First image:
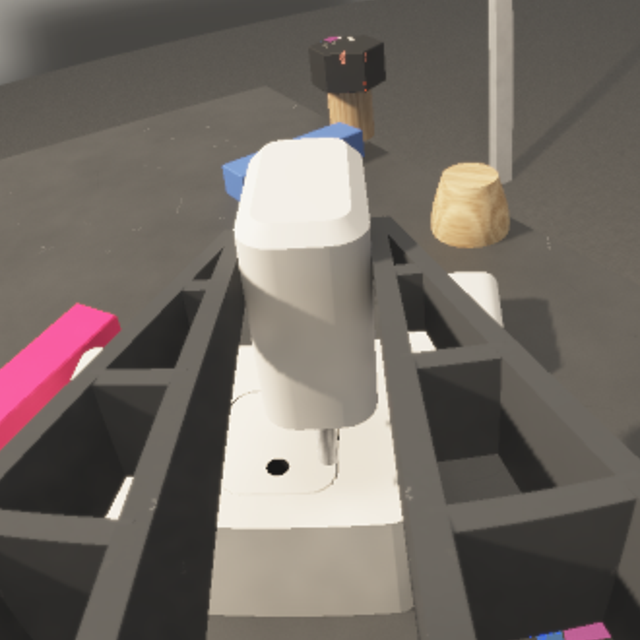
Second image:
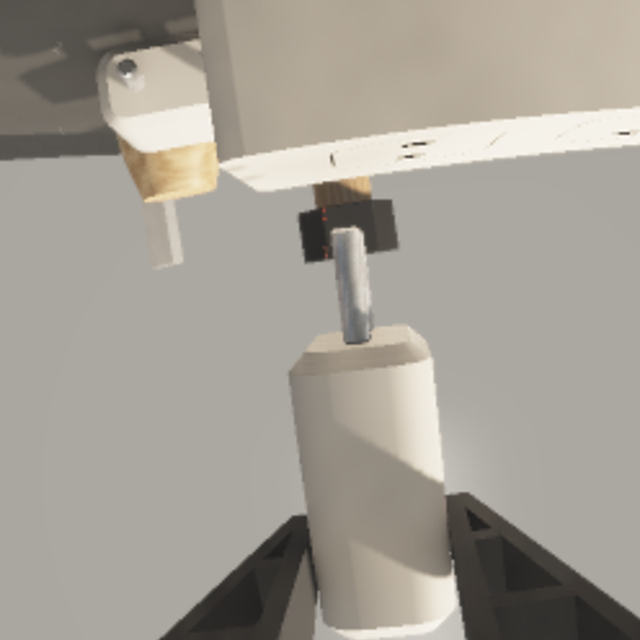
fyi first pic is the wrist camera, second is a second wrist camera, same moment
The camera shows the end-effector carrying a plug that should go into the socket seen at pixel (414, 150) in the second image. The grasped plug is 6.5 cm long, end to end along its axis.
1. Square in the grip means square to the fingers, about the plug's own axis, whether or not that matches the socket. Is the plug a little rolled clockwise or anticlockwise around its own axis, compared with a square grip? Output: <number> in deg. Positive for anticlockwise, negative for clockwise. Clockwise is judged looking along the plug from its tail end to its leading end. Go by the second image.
0.0

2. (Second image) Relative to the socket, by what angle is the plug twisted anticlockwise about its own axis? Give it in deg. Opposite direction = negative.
2.3

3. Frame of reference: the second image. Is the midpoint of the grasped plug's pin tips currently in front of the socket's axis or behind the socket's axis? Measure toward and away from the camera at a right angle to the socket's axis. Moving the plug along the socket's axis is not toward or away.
In front

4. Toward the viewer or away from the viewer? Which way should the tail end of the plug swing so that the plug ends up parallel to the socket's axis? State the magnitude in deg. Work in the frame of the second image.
0.0°

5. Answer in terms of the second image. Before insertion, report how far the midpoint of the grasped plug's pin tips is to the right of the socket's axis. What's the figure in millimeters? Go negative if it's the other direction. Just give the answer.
-13.2

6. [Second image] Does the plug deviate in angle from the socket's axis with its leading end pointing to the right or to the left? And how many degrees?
2.0° right
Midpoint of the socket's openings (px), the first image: x=280, y=438
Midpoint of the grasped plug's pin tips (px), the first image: x=328, y=428
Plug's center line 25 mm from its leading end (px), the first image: x=318, y=347
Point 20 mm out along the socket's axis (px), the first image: x=267, y=382
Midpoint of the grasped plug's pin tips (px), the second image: x=347, y=229
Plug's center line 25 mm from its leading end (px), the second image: x=364, y=378
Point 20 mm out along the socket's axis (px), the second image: x=431, y=262
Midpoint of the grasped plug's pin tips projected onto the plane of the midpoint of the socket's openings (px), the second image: x=336, y=156
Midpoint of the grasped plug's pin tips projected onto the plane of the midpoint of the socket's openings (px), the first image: x=333, y=462
